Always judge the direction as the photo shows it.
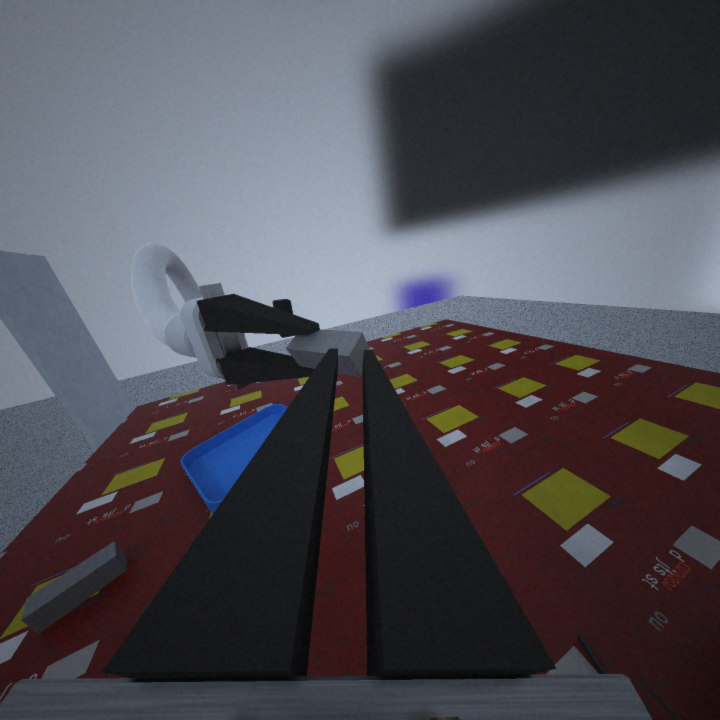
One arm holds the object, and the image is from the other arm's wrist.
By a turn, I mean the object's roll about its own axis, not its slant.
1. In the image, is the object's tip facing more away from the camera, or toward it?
Toward
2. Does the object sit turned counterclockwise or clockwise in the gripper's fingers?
Counterclockwise
